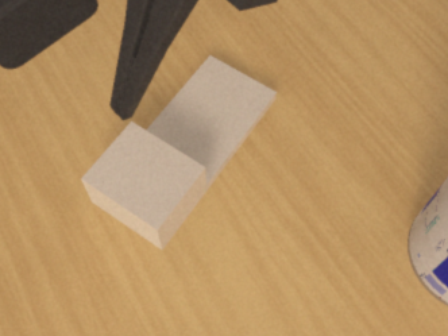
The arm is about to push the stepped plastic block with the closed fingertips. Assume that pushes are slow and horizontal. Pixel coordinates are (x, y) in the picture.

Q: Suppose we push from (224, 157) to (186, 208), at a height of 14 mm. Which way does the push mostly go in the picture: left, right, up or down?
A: down

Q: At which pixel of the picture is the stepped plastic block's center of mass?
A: (167, 163)

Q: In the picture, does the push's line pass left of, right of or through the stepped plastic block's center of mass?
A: Right of it

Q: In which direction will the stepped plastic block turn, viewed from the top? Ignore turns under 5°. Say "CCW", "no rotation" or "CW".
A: CW
